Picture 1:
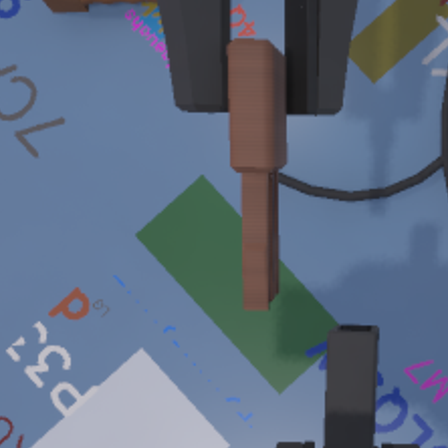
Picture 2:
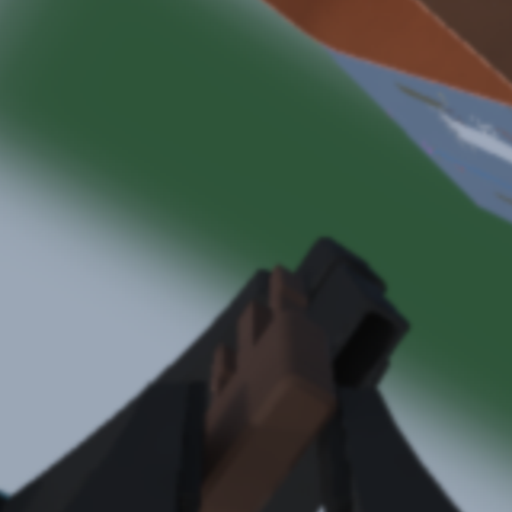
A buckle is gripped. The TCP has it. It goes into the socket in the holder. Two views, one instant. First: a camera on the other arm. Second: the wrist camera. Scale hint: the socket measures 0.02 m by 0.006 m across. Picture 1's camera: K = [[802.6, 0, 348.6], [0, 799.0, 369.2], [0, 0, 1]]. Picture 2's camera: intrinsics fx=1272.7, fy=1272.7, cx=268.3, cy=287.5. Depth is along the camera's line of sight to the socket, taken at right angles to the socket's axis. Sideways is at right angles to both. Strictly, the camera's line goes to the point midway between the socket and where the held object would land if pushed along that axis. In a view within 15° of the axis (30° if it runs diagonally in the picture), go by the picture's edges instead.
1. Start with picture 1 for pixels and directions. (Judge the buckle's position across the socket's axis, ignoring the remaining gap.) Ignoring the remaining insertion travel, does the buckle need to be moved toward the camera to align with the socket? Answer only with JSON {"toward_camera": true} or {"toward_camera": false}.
{"toward_camera": true}
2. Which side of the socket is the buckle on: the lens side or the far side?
the far side
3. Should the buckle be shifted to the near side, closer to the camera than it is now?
Yes
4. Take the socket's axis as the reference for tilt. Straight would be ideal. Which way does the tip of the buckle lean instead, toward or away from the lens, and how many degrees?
Away from the lens, 10°
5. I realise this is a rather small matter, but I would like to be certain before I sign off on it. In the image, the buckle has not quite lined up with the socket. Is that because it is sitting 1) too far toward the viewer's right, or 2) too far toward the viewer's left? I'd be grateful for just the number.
2
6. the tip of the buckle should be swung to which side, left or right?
left
